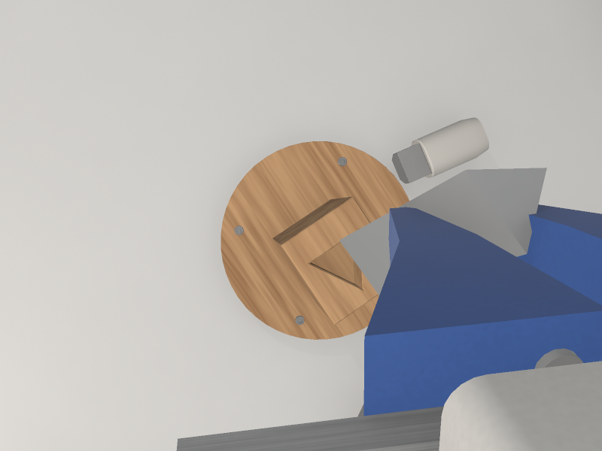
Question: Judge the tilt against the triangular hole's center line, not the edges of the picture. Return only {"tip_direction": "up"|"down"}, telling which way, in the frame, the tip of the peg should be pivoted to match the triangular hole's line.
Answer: {"tip_direction": "up"}

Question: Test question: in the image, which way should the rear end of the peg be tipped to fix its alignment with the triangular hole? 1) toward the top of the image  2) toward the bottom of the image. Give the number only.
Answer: 2

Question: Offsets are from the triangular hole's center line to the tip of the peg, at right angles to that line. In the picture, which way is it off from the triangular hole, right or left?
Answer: right

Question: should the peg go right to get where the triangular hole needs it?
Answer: no

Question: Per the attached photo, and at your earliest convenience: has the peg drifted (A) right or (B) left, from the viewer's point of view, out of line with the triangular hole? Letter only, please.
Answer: A

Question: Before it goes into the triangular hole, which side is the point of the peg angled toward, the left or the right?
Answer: It's angled toward the left.

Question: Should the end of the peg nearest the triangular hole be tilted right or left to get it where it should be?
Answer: right

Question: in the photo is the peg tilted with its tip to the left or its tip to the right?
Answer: left

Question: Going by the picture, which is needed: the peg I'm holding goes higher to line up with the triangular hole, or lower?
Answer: lower

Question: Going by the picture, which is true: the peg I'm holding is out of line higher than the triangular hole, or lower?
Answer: higher

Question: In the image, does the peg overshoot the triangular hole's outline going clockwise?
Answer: Yes.
